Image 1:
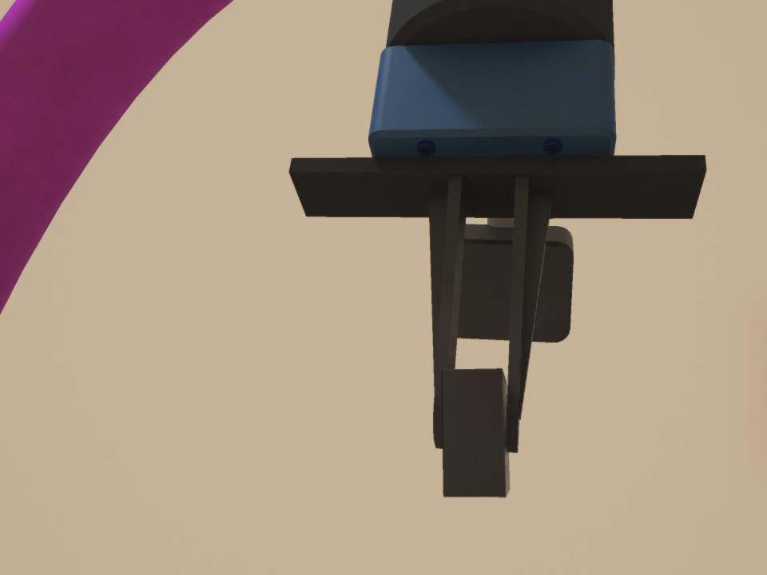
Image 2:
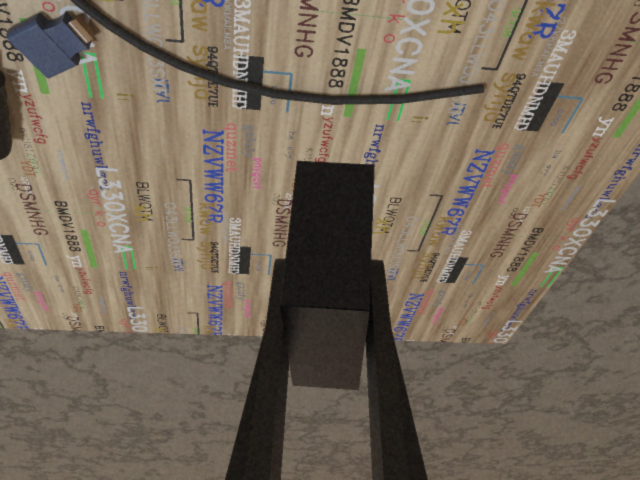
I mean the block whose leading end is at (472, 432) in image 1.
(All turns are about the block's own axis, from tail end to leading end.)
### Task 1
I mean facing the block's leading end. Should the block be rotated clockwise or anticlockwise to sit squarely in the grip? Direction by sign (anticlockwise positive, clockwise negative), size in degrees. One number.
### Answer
-3

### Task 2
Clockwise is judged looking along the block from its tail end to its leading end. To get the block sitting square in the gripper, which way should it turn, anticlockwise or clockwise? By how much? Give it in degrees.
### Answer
Anticlockwise, 3°

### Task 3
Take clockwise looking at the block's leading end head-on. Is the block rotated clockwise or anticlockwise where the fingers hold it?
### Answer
Anticlockwise

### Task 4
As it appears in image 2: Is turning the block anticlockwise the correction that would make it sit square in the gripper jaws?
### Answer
Yes
